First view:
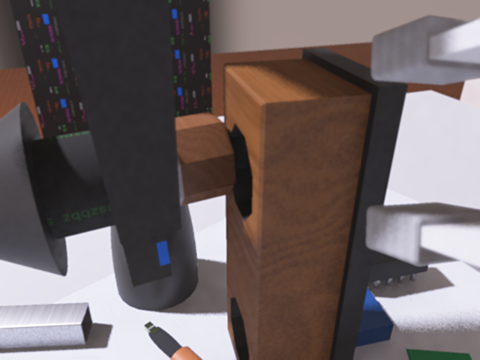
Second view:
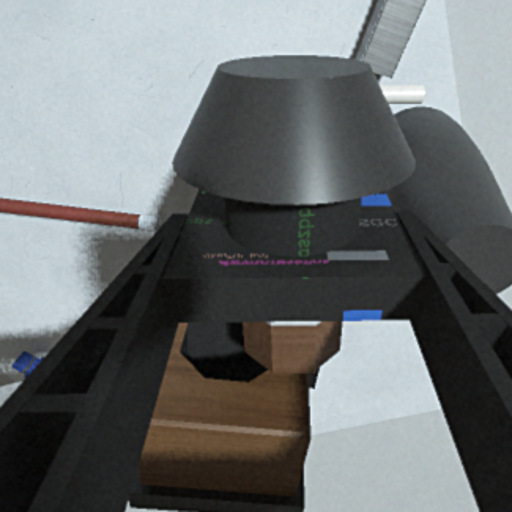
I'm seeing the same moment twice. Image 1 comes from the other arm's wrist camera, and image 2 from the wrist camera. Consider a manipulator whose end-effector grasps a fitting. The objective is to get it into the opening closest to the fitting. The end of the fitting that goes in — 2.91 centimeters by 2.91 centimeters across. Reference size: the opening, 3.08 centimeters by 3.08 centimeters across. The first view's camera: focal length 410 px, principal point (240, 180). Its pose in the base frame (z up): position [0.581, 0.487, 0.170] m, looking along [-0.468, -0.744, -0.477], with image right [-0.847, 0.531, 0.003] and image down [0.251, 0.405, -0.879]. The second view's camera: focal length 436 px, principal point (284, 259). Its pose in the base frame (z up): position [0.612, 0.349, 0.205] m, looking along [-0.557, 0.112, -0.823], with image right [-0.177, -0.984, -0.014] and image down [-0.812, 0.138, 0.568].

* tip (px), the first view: (221, 153)
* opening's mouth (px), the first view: (239, 172)
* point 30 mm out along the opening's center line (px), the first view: (148, 183)
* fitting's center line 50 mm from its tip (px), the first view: (80, 182)
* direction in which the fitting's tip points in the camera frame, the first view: [0.93, -0.22, 0.31]
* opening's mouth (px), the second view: (232, 341)
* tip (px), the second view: (292, 340)
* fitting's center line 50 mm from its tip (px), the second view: (293, 195)
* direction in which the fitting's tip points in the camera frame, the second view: [0.00, 0.85, 0.53]
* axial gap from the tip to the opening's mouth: 2 mm
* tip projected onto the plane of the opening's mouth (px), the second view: (291, 345)
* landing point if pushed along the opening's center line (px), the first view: (227, 152)
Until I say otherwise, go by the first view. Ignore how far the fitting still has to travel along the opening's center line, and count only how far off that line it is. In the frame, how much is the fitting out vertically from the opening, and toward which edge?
8 mm, toward the top edge
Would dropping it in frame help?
Yes
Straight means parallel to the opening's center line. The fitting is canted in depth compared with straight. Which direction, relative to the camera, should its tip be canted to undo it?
Toward the camera
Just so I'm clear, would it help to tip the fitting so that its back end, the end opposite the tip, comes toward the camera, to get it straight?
No
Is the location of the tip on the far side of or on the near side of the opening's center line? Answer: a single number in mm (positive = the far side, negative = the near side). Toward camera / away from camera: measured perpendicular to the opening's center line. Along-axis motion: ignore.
+17
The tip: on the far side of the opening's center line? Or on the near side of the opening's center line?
far side
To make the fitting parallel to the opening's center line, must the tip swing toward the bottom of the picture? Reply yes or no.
yes
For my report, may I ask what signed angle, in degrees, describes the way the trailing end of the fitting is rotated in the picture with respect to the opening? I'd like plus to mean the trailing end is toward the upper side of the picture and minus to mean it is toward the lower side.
-6°
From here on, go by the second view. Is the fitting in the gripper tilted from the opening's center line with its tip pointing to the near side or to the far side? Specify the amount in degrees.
near side, 2°
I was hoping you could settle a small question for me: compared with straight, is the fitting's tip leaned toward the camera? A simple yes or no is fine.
Yes
